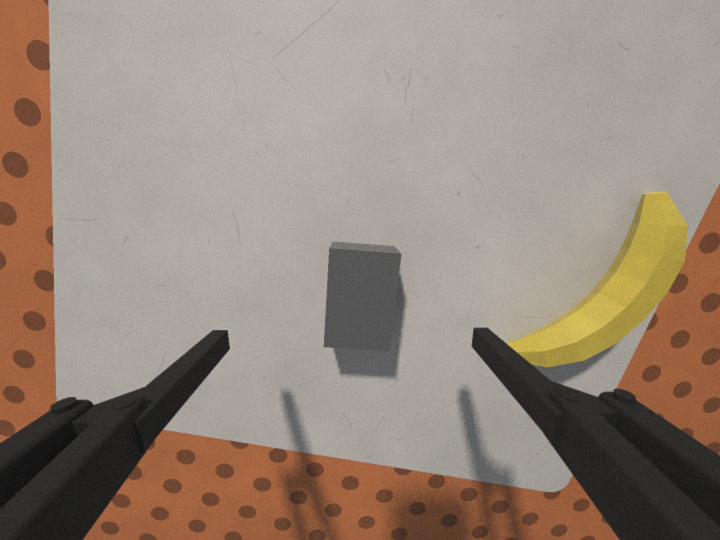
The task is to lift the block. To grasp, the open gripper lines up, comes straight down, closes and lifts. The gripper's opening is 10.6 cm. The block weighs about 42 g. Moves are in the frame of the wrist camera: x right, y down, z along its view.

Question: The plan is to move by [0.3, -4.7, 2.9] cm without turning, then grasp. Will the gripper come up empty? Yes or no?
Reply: Yes

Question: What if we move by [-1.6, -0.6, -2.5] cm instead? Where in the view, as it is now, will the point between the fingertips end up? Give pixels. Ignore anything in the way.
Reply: [304, 339]

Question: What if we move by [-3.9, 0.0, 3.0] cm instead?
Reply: [281, 325]

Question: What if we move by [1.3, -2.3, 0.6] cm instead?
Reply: [381, 285]

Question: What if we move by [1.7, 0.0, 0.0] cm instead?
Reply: [391, 338]
